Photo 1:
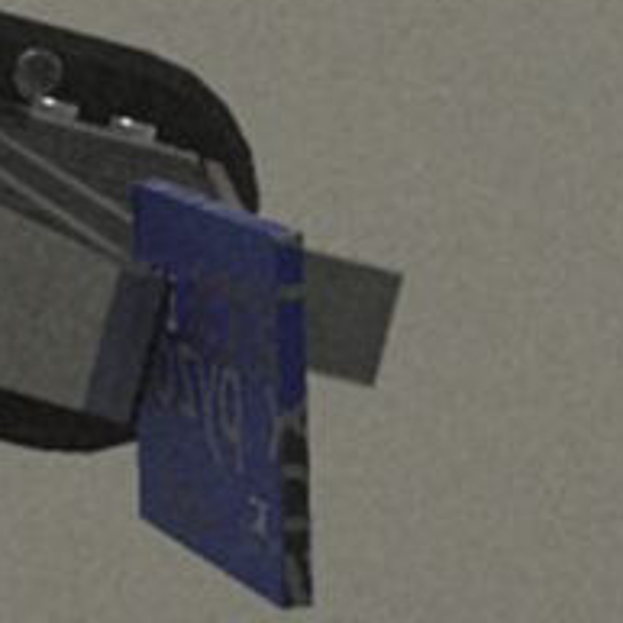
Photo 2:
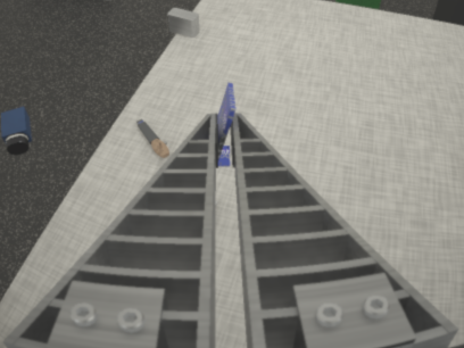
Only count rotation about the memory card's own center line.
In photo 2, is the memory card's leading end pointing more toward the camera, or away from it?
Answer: away

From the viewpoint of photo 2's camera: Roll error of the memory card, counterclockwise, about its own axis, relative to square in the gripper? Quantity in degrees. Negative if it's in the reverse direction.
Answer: -18
